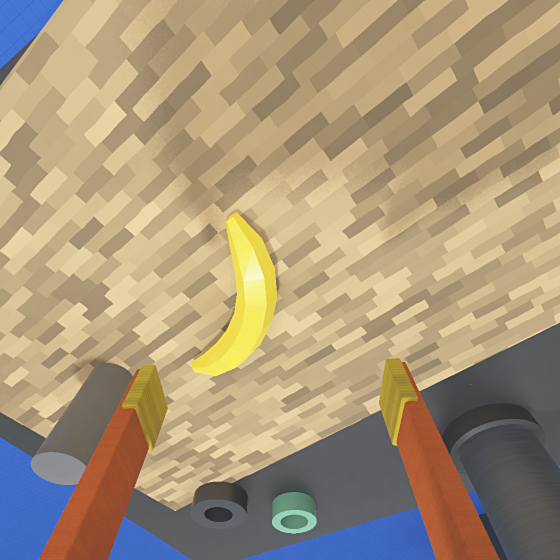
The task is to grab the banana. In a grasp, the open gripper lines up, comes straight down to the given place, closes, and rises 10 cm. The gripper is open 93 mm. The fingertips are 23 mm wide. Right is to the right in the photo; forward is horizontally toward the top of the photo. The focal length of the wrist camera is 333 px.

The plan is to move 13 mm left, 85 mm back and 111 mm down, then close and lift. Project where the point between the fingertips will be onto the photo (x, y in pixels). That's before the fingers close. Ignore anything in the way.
(259, 357)

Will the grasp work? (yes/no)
no

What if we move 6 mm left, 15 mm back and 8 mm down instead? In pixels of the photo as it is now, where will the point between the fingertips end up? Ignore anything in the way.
(259, 395)

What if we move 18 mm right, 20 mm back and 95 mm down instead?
(300, 301)

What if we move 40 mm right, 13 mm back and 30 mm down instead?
(349, 359)

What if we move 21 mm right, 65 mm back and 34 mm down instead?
(309, 419)

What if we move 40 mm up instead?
(269, 479)

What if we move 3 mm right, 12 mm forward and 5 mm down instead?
(278, 355)

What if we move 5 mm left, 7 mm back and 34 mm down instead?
(262, 344)

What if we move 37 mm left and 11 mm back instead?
(187, 403)
